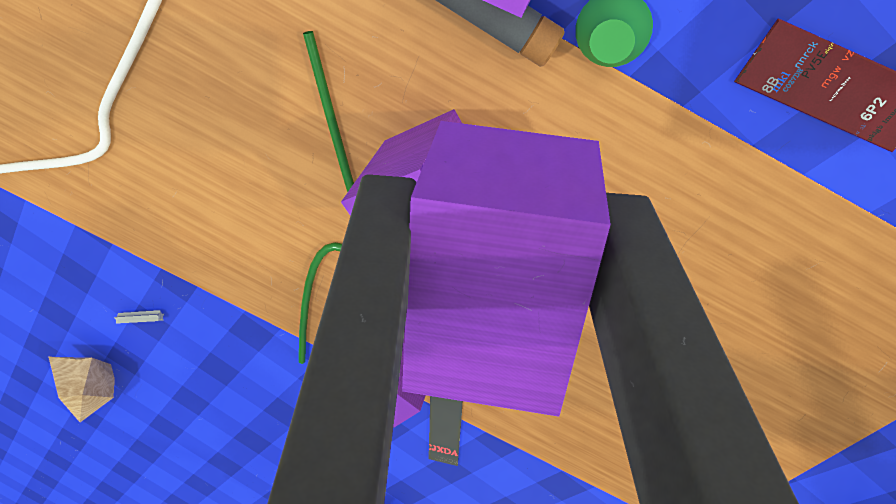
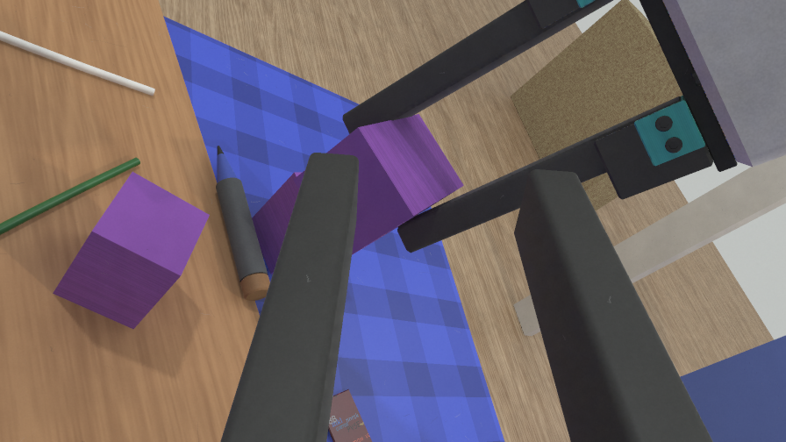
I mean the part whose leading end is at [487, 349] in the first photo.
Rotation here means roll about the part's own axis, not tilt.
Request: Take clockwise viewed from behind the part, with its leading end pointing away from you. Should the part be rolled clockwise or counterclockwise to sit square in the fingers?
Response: counterclockwise

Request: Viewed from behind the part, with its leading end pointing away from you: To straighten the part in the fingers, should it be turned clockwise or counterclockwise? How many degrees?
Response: counterclockwise, 7°

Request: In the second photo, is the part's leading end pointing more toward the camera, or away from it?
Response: toward
